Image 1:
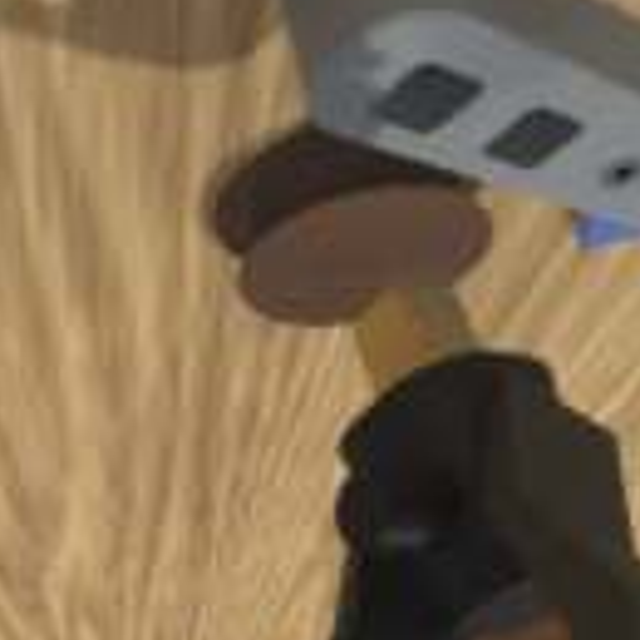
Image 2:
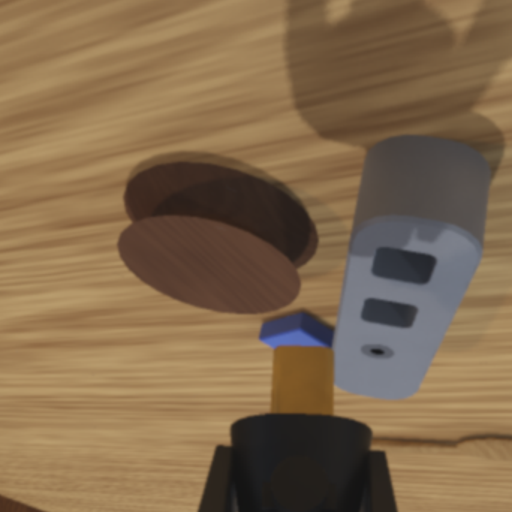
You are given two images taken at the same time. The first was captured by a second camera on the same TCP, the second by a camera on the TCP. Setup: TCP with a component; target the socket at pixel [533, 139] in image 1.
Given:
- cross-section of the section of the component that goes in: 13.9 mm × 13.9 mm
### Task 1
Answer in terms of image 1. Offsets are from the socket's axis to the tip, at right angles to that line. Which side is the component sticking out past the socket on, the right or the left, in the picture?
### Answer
left
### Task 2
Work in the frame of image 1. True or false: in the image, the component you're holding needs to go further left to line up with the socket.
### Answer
False
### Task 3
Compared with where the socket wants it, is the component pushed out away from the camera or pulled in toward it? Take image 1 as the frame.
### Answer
Pulled in
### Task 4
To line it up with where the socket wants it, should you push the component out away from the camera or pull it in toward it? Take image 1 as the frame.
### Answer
Push out
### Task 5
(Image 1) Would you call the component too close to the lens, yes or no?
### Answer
Yes
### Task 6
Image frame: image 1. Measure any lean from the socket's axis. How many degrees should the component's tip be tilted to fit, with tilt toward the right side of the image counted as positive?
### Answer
7°
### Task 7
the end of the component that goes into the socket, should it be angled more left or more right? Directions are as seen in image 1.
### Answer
right
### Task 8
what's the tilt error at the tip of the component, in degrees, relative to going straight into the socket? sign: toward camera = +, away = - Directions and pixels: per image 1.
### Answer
-5°
